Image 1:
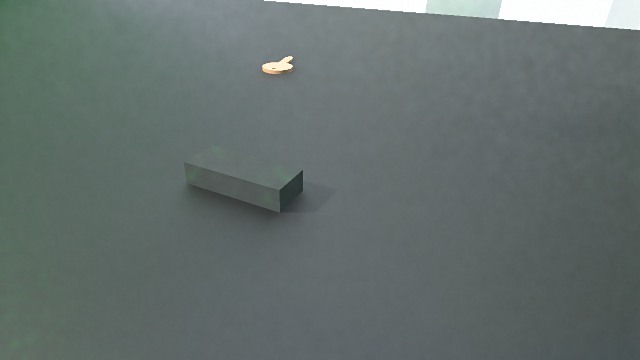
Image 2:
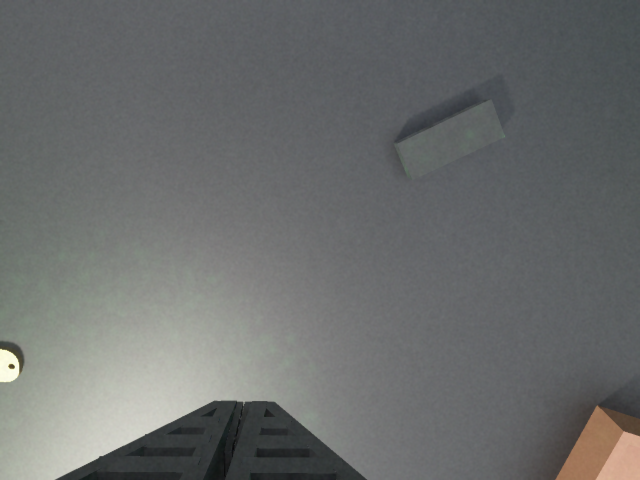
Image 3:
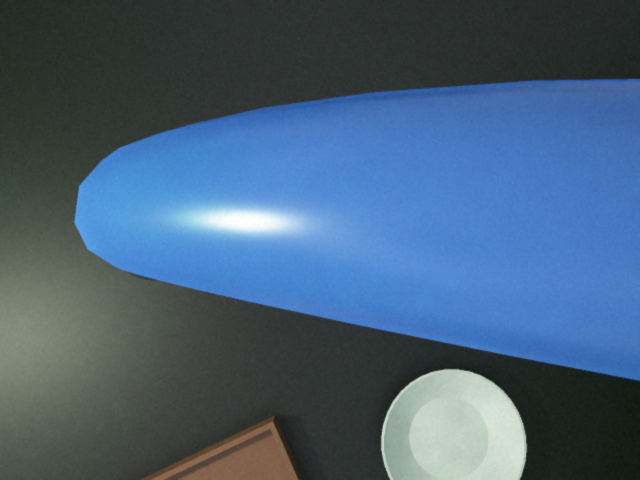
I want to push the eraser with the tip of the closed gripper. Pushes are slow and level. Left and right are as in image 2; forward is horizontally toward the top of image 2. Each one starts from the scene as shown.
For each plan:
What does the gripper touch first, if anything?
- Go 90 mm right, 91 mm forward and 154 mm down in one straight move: Nothing
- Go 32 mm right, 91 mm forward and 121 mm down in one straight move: Nothing
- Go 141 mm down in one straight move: Nothing
